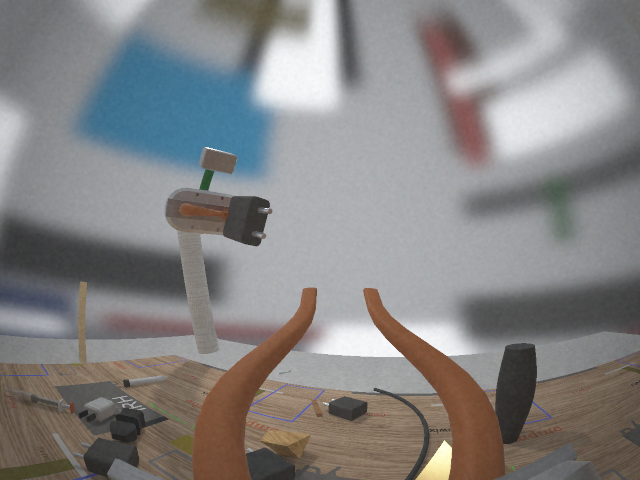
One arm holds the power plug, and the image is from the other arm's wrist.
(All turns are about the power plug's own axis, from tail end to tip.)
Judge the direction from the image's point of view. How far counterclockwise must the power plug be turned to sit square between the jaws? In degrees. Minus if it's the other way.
+6.5
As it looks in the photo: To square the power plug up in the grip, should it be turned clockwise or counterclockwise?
Counterclockwise
